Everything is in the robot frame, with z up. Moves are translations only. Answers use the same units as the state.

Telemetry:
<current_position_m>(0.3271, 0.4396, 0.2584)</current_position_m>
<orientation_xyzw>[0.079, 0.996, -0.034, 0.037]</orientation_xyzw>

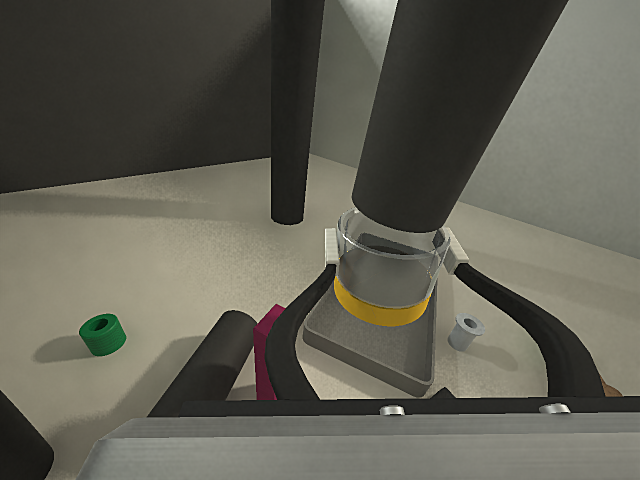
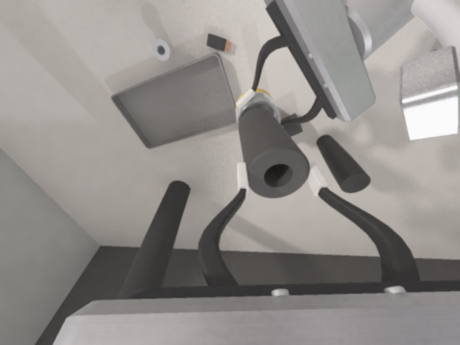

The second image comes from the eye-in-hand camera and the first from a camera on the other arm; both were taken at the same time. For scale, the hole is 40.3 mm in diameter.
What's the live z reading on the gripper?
0.2584 m
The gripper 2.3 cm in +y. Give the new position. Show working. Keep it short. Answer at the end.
Now at (0.3271, 0.4396, 0.2584)
Move by (0.0000, 0.0230, 0.0000)
x: 0.3271 + 0.0000 = 0.3271
y: 0.4396 + 0.0230 = 0.4626
z: 0.2584 + 0.0000 = 0.2584
Answer: (0.3271, 0.4626, 0.2584)
